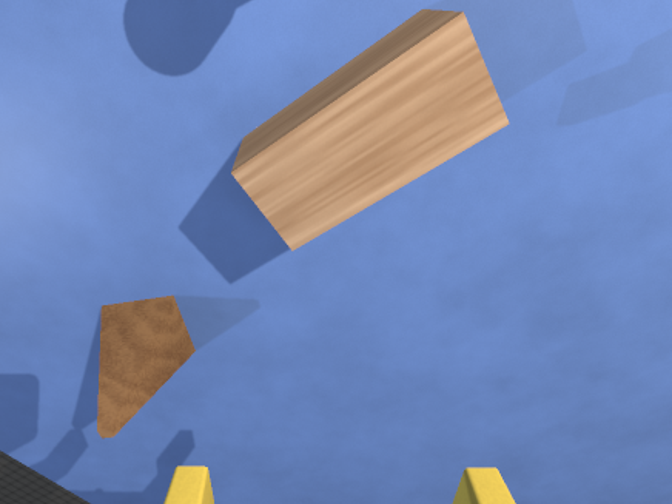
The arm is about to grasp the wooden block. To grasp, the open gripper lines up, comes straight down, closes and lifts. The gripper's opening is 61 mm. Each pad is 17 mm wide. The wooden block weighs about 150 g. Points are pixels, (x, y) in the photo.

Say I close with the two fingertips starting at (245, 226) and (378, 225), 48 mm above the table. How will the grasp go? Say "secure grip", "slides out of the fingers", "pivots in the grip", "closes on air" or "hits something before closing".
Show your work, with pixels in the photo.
Way in: clear.
The fingers overlap it by 5 mm from their tips.
They meet a corner or a slope.
That's too steep for friction to hold.
Answer: slides out of the fingers
